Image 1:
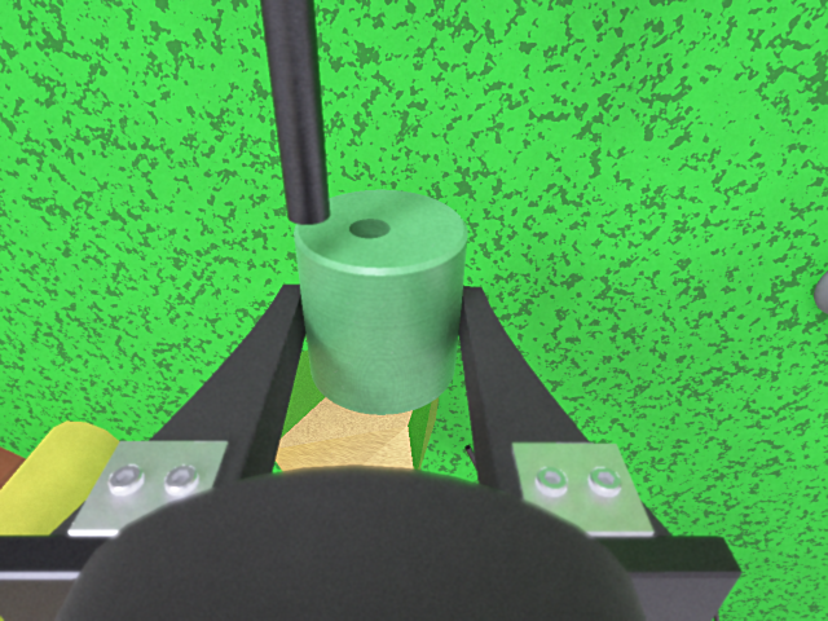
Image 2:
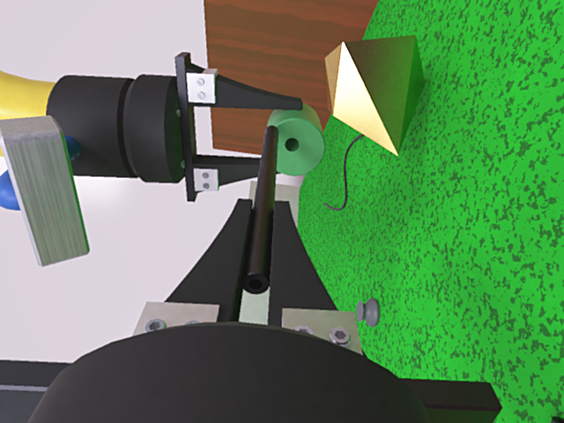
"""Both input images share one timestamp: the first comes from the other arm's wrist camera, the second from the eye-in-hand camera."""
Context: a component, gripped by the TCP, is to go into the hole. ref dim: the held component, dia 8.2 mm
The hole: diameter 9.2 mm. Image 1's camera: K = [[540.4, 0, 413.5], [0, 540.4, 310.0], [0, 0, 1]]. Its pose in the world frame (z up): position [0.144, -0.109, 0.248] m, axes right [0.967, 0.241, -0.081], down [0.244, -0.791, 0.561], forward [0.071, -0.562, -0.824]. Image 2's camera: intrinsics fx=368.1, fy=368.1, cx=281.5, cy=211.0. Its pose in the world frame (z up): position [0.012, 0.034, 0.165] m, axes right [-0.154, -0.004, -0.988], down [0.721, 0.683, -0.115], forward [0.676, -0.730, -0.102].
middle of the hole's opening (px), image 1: x=369, y=228
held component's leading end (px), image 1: x=309, y=215
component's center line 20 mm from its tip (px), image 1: x=298, y=108
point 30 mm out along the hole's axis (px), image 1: x=365, y=86
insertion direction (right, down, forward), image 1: [-0.02, 0.80, 0.60]
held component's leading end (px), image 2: x=271, y=132
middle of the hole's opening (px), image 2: x=292, y=144
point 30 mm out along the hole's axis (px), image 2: x=292, y=163
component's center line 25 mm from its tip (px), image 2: x=270, y=147
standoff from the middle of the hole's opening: 9.5 mm
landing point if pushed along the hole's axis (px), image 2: x=272, y=127
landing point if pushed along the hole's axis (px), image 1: x=313, y=257
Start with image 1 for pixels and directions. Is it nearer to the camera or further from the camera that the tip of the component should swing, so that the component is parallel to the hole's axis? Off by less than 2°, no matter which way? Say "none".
none
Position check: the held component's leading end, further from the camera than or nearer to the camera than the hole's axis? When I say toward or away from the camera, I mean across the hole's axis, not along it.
nearer
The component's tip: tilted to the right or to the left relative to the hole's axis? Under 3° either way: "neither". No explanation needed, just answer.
neither
